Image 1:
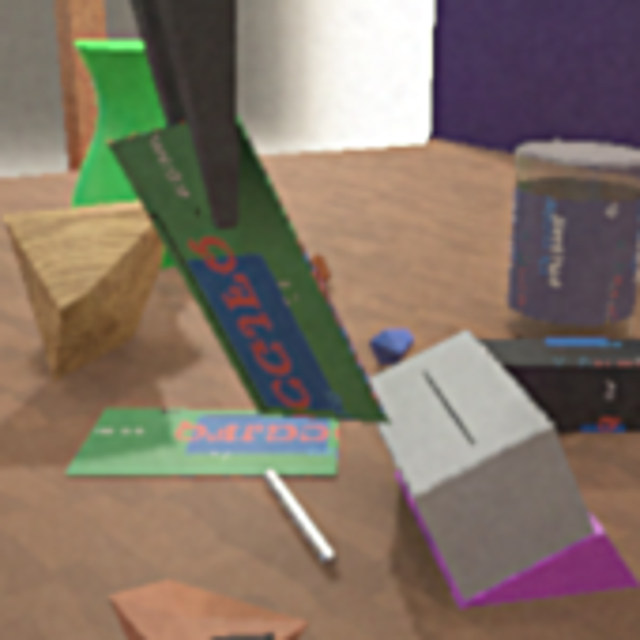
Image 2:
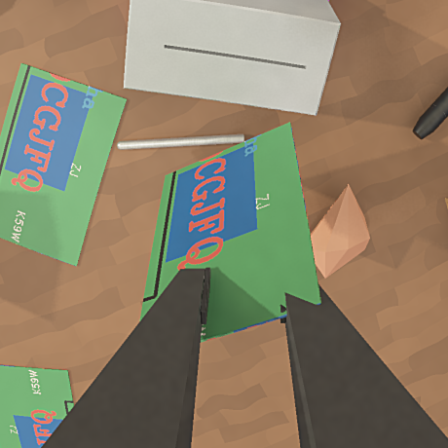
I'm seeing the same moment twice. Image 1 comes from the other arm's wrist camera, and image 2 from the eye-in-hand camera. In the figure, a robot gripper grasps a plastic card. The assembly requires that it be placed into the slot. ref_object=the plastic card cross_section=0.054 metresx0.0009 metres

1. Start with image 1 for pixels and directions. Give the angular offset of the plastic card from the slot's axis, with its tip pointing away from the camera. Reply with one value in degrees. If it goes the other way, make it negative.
0

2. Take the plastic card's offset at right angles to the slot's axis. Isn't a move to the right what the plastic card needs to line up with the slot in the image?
Yes

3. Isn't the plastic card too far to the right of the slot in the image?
No

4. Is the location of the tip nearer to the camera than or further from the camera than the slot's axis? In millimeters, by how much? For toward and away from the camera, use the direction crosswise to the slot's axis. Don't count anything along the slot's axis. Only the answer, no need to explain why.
Nearer, 2 mm

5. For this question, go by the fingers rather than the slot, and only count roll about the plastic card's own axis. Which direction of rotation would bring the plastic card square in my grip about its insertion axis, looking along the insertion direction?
Clockwise

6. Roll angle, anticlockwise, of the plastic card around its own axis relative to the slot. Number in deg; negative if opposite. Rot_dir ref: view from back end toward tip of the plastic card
36
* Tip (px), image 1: (321, 419)
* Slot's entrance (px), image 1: (446, 404)
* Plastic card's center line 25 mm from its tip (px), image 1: (280, 342)
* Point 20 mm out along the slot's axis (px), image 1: (419, 345)
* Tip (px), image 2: (226, 150)
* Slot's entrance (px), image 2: (235, 56)
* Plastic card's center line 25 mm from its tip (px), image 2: (224, 190)
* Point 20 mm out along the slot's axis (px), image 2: (235, 79)
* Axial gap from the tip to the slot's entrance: 14 mm
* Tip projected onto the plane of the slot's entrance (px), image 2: (226, 131)
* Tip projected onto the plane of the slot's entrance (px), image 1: (342, 460)

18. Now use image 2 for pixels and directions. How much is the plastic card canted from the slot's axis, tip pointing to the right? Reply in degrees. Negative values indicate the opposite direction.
0

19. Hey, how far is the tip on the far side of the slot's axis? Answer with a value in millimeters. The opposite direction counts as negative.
33

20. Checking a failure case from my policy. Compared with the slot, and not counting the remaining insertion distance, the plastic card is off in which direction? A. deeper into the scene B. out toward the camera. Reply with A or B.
A
